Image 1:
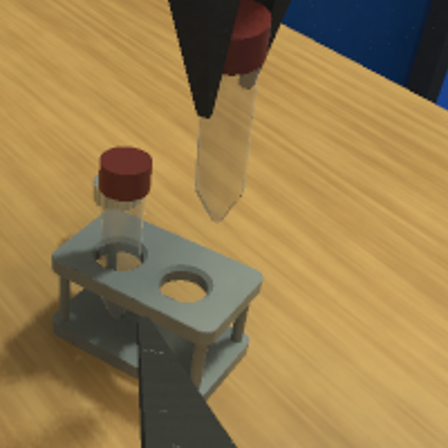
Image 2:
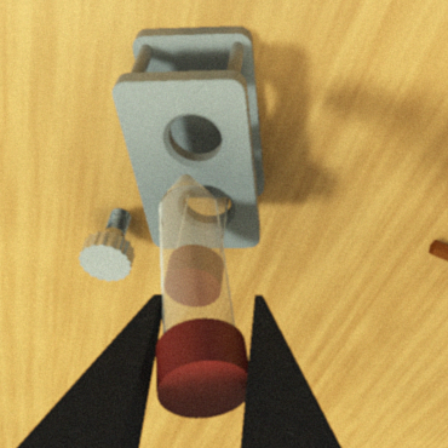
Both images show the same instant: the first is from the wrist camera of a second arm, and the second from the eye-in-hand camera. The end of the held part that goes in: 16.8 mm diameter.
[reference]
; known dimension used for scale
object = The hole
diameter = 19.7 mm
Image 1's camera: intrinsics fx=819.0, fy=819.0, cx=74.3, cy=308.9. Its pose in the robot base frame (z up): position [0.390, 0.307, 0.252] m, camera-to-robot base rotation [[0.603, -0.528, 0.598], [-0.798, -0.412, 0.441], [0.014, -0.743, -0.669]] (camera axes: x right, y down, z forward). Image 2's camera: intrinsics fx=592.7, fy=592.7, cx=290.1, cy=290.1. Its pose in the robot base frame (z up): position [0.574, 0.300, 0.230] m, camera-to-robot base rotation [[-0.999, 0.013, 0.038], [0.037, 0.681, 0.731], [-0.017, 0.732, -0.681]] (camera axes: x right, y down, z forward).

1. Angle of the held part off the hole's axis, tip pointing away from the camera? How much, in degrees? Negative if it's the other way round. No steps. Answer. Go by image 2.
5.7
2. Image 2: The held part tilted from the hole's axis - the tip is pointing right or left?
Left
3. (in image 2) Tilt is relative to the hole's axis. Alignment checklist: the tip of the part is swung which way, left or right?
left
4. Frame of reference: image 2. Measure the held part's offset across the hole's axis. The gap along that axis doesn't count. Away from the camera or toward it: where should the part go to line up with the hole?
Away from it
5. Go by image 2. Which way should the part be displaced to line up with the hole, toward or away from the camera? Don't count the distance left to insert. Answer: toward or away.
away
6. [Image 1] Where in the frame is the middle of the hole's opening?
[184, 283]
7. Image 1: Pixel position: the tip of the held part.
[216, 218]
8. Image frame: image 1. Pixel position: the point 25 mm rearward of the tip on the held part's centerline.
[221, 165]
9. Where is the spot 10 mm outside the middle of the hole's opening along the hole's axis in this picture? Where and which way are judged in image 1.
[186, 263]
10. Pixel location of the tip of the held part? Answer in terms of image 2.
[185, 180]
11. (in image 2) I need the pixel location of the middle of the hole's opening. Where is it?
[194, 141]
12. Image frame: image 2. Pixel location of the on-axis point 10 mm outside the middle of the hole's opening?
[191, 157]
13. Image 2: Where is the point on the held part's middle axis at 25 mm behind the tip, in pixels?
[190, 230]
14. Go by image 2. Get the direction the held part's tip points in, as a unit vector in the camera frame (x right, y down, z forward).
[-0.18, -0.69, 0.70]
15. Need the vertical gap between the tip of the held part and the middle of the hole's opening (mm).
38.8
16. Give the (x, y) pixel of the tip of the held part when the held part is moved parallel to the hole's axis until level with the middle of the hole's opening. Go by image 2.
[201, 113]
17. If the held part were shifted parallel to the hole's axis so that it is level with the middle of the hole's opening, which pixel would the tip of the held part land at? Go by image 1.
[204, 299]
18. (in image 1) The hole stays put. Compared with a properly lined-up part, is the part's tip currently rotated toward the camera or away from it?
The tip is rotated 10.9° away from the camera.
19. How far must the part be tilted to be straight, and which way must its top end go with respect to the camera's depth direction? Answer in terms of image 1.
10.9 degrees, top end away from the camera
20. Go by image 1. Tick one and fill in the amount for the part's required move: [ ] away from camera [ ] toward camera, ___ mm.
Away from camera, 8.5 mm
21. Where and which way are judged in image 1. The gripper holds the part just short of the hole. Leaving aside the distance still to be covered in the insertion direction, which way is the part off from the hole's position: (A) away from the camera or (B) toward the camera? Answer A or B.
B
